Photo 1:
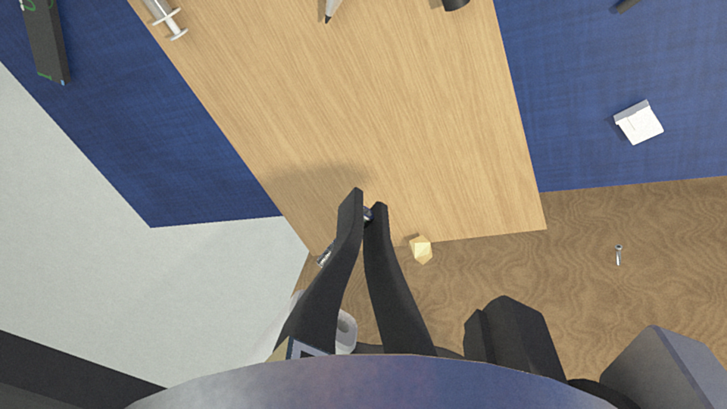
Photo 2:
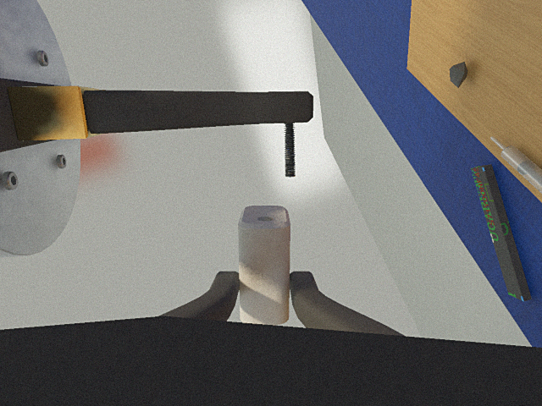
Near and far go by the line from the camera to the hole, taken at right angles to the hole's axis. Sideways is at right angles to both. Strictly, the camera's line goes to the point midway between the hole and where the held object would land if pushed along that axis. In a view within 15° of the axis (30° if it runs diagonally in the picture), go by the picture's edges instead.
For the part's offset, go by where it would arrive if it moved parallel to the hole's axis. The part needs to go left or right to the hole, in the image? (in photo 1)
Right
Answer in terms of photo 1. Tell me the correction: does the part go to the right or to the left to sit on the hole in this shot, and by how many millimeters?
To the right, 18 millimeters
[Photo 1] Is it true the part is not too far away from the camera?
No
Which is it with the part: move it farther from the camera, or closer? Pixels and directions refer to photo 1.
Move it closer to the camera, 3 mm.
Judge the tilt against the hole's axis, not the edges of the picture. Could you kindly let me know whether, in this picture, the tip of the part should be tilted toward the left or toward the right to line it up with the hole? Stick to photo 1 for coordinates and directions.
The tip should be tilted toward the right.
